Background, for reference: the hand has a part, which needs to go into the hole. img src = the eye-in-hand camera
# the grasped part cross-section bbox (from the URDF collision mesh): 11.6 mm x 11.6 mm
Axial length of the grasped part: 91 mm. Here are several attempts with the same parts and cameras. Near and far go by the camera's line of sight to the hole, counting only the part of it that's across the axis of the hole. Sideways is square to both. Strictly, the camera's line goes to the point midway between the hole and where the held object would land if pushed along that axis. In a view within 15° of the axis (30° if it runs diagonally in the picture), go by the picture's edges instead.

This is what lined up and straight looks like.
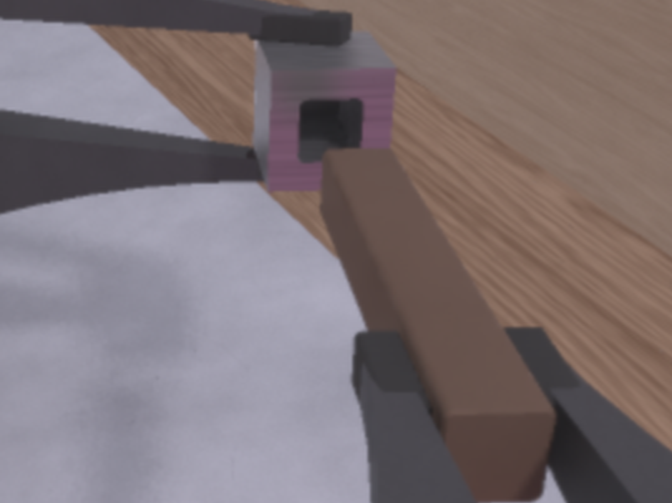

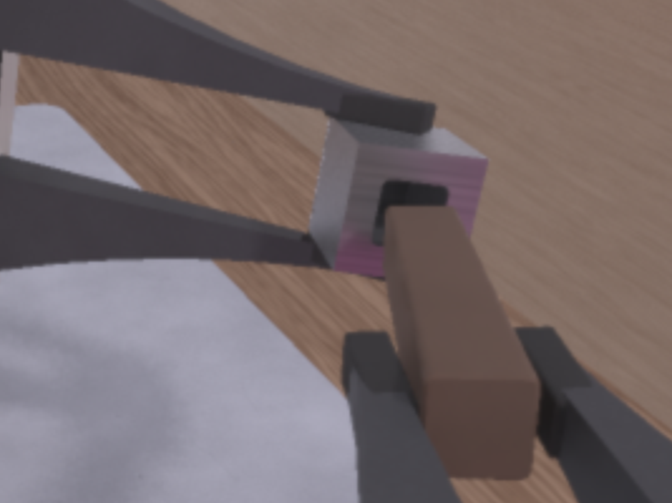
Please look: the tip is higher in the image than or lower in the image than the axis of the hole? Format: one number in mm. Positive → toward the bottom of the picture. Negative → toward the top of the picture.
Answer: +1.9
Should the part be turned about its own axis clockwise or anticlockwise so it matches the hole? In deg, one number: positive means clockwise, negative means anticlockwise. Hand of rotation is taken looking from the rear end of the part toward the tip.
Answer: +9
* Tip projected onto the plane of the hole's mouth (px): [407, 226]
